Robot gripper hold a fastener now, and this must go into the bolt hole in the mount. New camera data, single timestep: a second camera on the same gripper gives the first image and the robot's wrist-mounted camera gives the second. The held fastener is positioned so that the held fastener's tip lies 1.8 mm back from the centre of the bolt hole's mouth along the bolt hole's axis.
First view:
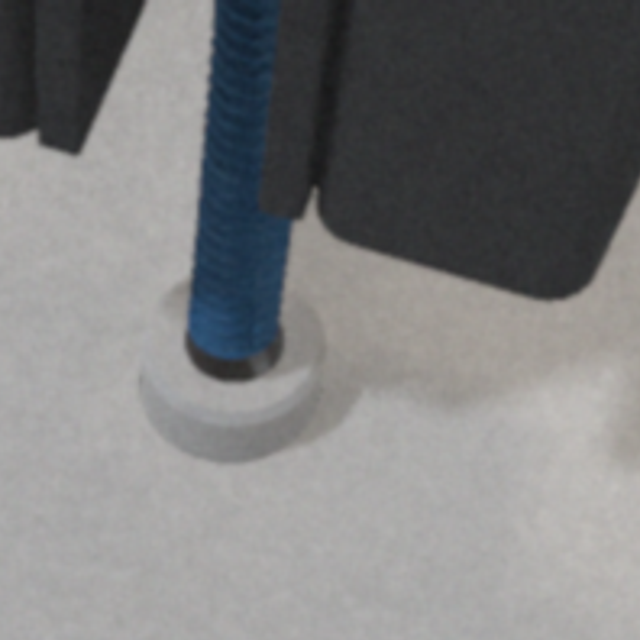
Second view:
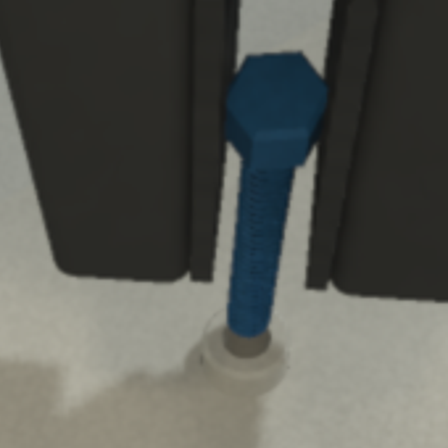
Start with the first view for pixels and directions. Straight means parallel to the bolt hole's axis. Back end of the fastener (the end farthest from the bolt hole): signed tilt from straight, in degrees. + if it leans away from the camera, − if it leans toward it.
7°
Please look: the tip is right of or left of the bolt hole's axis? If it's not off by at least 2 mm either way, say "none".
none
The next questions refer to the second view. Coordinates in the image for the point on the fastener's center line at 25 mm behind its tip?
[275, 114]
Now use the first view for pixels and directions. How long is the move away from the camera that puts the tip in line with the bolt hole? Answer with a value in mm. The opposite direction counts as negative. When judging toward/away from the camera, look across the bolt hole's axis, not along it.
0.6
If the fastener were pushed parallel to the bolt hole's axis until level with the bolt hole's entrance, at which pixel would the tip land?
[229, 351]
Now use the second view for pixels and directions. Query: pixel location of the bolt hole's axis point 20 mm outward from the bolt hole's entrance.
[262, 160]
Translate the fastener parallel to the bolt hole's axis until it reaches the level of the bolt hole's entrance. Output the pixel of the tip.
[247, 331]
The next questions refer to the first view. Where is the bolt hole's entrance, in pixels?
[234, 339]
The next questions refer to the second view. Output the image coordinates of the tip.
[248, 318]
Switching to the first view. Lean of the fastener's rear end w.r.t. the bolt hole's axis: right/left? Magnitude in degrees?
0°
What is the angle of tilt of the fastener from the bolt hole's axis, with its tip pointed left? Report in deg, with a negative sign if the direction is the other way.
0
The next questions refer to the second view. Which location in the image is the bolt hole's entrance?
[246, 337]
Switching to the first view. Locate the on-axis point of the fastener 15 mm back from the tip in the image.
[266, 24]
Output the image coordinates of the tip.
[232, 325]
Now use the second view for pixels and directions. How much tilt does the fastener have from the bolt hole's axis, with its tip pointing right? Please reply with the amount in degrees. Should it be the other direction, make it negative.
-1
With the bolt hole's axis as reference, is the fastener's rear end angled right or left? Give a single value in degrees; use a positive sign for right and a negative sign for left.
1
